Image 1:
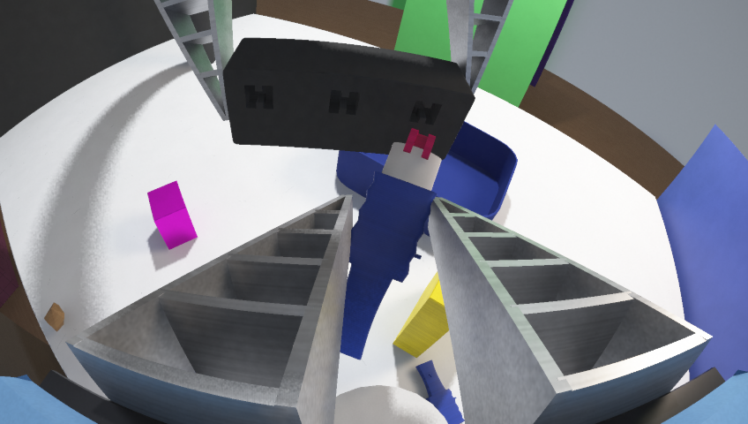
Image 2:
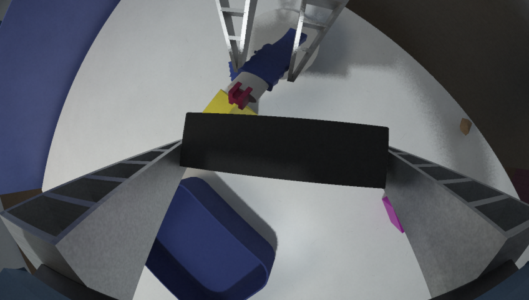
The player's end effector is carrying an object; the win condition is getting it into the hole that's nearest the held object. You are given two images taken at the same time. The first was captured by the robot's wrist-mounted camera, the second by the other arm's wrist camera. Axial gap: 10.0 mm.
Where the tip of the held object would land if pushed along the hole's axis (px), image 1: [418, 119]
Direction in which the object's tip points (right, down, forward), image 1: [0.36, -0.92, 0.16]
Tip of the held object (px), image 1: [422, 137]
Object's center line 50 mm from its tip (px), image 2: [280, 52]

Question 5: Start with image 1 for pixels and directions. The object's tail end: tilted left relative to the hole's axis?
Yes
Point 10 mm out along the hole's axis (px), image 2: [229, 99]

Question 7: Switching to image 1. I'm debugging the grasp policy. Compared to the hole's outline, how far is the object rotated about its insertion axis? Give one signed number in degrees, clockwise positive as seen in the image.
-10°

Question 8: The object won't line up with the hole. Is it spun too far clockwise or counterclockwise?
It's spun 10° too far counterclockwise.
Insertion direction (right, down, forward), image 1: [-0.07, -0.83, 0.55]
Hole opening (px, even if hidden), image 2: [226, 118]
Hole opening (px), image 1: [425, 113]

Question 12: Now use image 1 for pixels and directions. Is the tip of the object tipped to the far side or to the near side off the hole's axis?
Near side

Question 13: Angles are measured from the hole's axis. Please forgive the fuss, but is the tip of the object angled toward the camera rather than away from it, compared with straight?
Yes
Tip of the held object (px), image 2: [235, 101]
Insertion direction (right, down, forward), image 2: [-0.11, 0.99, -0.07]
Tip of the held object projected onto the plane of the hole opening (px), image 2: [232, 120]

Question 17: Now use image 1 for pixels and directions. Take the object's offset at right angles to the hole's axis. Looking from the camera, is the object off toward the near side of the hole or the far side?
Far side

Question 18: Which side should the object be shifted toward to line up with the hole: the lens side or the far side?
the lens side
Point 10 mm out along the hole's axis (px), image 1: [430, 130]

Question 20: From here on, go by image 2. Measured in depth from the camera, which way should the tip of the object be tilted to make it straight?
Away from the camera

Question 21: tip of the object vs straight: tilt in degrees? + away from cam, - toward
-20°
